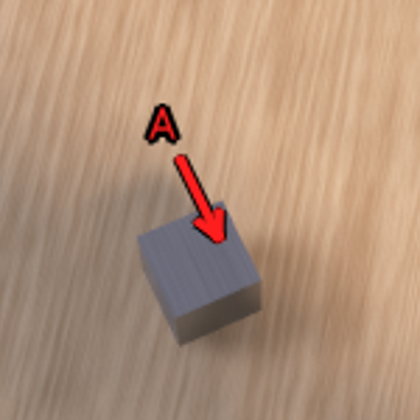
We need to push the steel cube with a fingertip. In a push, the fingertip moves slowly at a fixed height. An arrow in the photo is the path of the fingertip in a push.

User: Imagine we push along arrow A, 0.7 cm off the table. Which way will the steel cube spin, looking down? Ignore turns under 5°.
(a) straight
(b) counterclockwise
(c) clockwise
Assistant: c
